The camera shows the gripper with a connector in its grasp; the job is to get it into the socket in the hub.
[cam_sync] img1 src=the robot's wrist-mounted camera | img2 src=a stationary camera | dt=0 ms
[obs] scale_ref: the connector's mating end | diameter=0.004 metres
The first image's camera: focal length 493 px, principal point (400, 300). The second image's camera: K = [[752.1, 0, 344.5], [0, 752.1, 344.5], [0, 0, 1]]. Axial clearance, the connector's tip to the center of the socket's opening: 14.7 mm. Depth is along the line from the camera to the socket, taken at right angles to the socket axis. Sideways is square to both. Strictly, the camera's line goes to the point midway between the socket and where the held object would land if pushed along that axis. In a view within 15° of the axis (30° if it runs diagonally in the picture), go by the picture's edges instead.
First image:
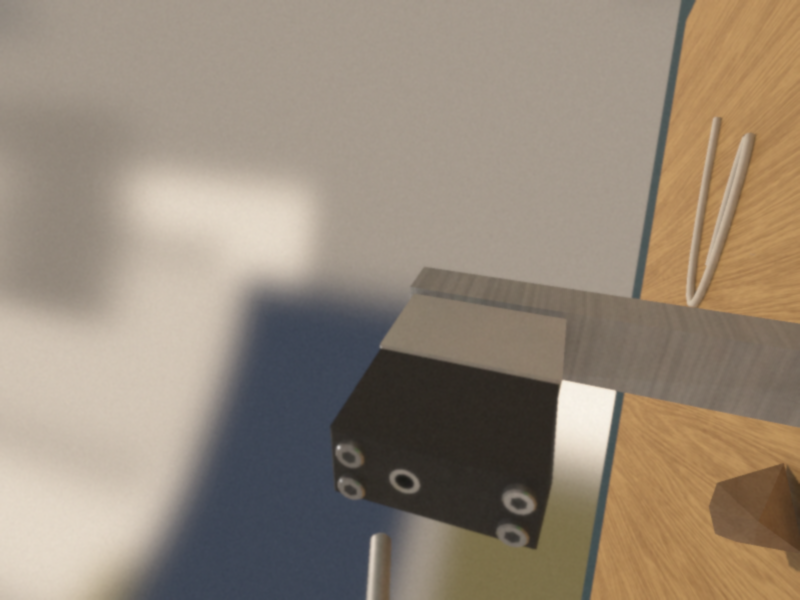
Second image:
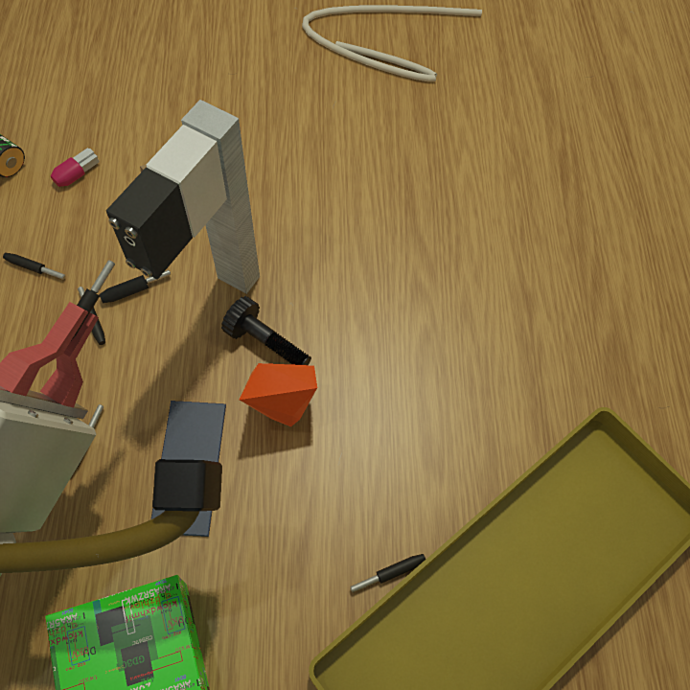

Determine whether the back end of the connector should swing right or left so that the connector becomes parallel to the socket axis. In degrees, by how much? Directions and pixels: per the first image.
17 degrees left

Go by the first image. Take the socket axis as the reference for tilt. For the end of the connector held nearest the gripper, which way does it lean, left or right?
right

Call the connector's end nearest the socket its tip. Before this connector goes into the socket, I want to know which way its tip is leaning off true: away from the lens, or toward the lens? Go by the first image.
Away from the lens

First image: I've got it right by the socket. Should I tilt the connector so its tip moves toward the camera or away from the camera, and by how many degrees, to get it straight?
Tip toward the camera, 5°

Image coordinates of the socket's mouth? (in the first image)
(404, 481)

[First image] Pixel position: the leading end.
(381, 537)

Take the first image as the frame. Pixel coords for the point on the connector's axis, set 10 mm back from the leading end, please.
(378, 588)

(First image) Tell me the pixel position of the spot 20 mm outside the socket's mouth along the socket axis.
(371, 563)

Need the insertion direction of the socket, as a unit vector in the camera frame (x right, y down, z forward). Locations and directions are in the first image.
[0.31, -0.45, 0.84]

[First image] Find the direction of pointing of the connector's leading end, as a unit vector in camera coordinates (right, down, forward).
[0.01, -0.47, 0.88]

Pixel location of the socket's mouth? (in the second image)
(129, 240)

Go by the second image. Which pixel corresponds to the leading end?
(112, 261)

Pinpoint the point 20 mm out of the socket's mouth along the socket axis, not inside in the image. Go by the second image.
(105, 268)

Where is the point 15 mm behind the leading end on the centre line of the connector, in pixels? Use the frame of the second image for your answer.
(96, 287)

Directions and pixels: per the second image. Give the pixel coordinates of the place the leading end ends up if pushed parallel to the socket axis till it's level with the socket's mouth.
(130, 241)

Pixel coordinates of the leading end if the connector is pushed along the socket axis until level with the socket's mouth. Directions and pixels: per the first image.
(404, 480)

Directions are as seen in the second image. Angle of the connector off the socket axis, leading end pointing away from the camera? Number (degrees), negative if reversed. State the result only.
-15

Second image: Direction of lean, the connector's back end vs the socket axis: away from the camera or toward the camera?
away
